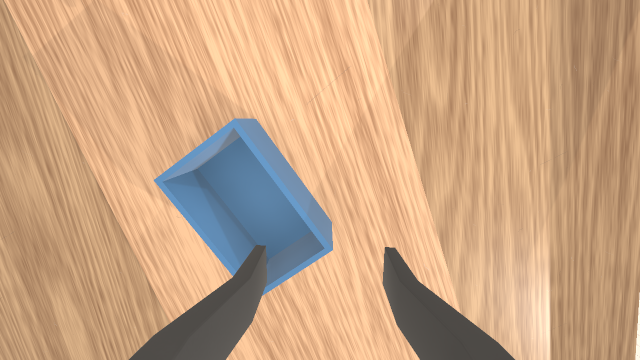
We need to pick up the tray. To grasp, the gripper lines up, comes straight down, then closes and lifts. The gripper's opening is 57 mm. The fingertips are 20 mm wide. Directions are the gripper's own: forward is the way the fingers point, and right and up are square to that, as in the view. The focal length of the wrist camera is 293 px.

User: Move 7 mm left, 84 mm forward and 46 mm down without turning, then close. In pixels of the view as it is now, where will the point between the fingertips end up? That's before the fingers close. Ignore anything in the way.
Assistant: (315, 266)

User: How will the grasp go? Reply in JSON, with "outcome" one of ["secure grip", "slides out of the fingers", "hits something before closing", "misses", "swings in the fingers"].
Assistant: {"outcome": "hits something before closing"}
